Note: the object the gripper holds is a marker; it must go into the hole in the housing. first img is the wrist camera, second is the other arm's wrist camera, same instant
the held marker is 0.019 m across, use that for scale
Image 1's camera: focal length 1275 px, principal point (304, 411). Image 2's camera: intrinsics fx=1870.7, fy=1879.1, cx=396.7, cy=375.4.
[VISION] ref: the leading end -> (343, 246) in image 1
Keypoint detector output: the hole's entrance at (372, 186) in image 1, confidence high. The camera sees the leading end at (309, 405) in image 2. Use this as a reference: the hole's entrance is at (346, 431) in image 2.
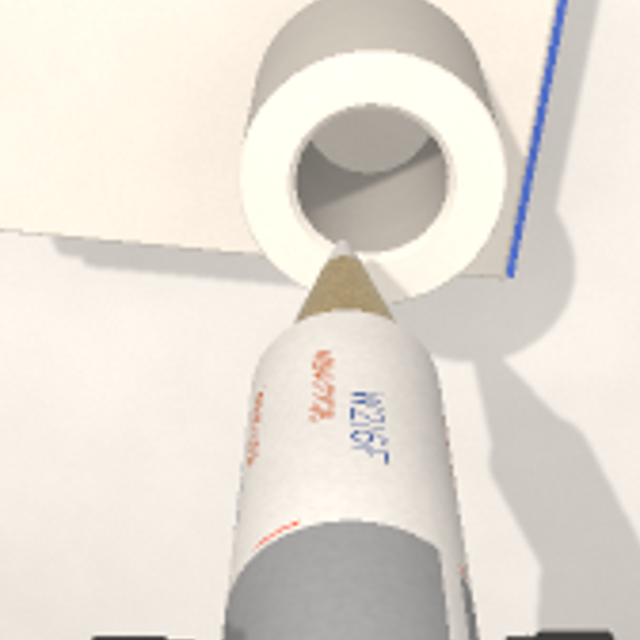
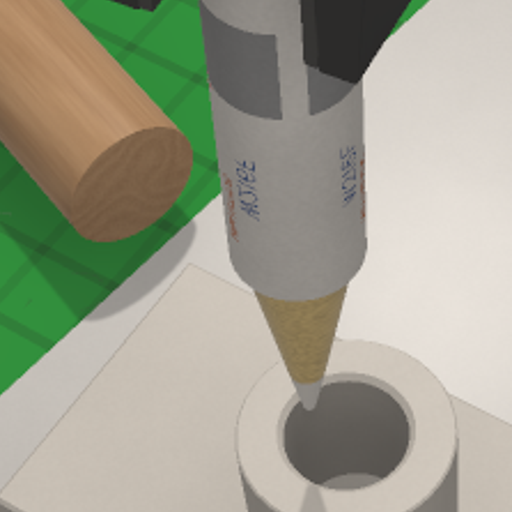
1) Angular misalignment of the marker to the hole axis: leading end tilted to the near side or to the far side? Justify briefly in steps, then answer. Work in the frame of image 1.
If it were straight, the marker would be seen about 24° from end-on
It's seen about 22° from end-on
Its rear end leans 24 - 22 = 2° to the near side, so its leading end points to the far side
=> Far side

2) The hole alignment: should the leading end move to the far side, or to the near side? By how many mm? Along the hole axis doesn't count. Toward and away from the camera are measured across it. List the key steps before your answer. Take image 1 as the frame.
Image 1: leading end at (343, 246), hole at (372, 186)
Image 2: leading end at (309, 405), hole at (346, 431)
Let g be the gap along the axis, d the offset away from image 1's camera, and s the offset to the right in image 1
s ≈ -3.8 mm
In image 1 it looks 7.4 mm out along the axis: 0.37 g + 0.93 d + 0.03 s = 7.4
In image 2 it looks 4.6 mm out along the axis: 0.52 g - 0.73 d - 0.44 s = 4.6
Solving: g = 10.9 mm, d = 3.7 mm
=> Near side, 3.7 mm
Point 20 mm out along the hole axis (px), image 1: (374, 249)
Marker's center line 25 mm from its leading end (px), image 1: (344, 333)
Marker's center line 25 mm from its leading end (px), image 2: (302, 307)
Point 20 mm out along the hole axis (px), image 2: (339, 361)
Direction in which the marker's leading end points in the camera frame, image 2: [0.00, 0.57, 0.82]
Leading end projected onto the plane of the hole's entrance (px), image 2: (314, 441)
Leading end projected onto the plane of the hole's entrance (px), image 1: (343, 212)
